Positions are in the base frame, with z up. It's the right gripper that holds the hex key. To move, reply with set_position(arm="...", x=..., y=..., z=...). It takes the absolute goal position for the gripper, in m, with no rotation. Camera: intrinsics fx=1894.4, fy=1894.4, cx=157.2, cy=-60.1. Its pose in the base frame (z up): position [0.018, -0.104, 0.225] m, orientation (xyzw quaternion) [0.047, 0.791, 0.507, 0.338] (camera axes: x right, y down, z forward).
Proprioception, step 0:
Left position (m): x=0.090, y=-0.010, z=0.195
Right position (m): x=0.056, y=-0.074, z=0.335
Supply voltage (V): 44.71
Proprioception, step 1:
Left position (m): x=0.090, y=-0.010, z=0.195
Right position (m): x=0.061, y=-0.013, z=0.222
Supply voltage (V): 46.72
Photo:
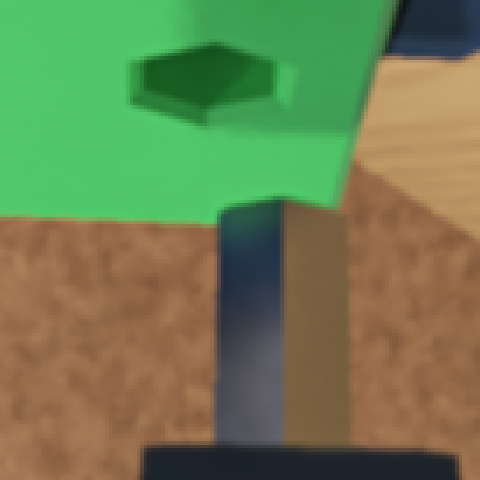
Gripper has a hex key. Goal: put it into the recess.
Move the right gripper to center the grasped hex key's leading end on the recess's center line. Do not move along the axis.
set_position(arm="right", x=0.064, y=-0.016, z=0.224)

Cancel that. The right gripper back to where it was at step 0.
set_position(arm="right", x=0.056, y=-0.074, z=0.335)
